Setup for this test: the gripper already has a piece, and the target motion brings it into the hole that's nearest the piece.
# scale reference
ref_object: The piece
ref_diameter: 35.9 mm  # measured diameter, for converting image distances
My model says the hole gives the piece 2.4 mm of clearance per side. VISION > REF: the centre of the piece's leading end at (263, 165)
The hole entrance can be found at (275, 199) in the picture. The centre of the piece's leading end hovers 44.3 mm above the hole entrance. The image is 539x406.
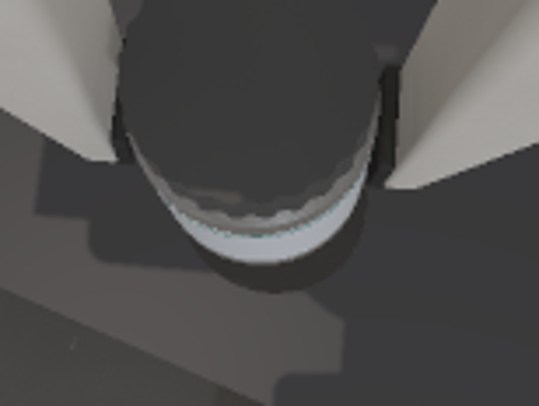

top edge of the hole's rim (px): (276, 108)
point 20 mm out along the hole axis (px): (279, 182)
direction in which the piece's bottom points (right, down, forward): [-0.01, 0.23, 0.97]
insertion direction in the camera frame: [-0.07, 0.23, 0.97]
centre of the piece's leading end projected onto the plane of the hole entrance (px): (257, 205)
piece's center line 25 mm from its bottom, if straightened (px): (267, 134)
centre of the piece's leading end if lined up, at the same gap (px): (284, 157)
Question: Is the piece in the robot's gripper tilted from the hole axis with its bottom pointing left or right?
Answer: right
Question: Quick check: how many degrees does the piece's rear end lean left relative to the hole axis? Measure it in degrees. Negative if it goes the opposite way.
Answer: 4
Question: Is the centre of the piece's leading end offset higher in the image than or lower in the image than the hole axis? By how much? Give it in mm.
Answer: 2 mm lower
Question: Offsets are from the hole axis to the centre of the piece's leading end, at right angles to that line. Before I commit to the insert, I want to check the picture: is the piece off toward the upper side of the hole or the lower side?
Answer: It's off toward the lower side in the picture.
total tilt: 4°
